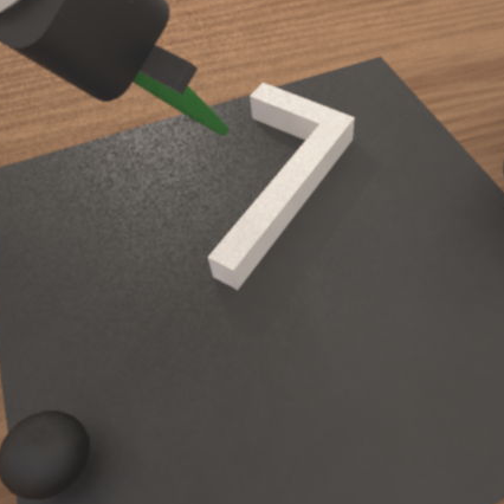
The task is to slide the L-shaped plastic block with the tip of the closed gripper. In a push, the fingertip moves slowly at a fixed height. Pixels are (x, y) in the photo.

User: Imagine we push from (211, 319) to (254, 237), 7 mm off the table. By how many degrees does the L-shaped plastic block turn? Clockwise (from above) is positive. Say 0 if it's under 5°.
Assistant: 0
